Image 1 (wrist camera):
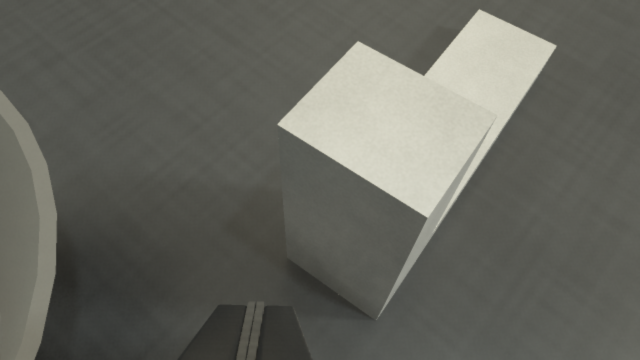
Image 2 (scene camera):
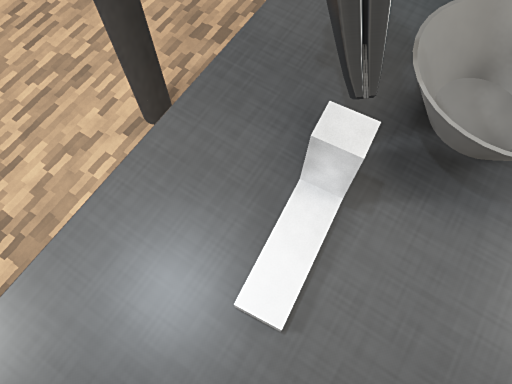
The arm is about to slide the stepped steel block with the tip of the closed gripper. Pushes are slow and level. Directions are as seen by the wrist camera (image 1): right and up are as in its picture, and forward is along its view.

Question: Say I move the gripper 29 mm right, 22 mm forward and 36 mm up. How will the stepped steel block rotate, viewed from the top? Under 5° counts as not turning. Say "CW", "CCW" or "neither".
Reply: neither

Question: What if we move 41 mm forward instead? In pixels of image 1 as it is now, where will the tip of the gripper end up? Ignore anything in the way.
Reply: (275, 284)
